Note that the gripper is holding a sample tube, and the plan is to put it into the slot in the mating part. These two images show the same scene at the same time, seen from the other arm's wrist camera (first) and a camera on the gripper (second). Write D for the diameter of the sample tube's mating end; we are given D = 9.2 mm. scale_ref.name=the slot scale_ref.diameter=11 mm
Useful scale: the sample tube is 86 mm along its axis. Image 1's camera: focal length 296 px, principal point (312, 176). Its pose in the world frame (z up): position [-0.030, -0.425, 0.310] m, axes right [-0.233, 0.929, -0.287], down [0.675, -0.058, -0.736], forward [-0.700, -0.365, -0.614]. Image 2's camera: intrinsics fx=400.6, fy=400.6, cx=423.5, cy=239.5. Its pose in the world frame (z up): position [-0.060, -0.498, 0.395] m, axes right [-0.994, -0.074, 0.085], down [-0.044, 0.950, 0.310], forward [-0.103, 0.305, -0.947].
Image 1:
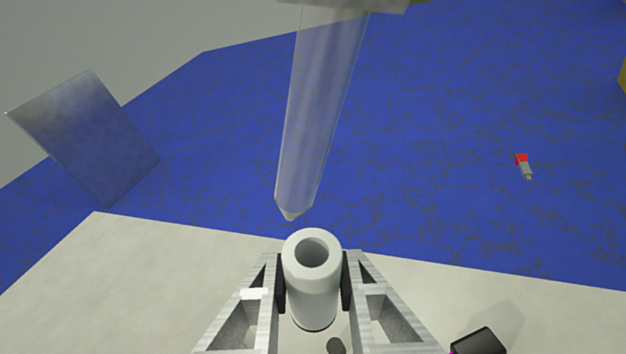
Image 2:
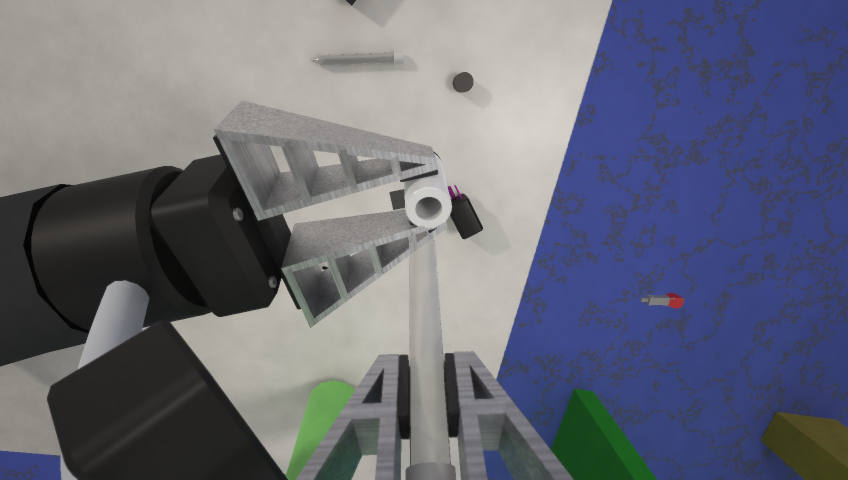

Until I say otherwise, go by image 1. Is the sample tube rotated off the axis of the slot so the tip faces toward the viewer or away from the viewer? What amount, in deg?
Away, 4°

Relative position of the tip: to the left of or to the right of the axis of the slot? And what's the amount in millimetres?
Left, 5.4 mm

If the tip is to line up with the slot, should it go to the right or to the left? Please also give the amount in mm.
Right, 5.4 mm

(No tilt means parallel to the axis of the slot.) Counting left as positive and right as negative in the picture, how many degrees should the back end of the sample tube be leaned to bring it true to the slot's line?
11°

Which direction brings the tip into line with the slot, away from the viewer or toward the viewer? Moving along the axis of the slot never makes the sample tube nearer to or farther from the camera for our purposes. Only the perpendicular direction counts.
Away
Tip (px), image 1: (289, 217)
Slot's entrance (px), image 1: (311, 251)
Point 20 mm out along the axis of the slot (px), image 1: (310, 210)
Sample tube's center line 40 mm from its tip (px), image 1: (322, 70)
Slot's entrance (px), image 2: (428, 208)
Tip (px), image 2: (421, 227)
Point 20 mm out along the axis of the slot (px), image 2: (432, 236)
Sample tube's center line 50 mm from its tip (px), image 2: (426, 357)
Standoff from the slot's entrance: 21.4 mm
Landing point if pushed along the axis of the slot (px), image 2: (418, 199)
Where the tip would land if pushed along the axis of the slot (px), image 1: (294, 261)

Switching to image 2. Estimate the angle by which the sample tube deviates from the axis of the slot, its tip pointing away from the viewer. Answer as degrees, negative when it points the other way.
-12
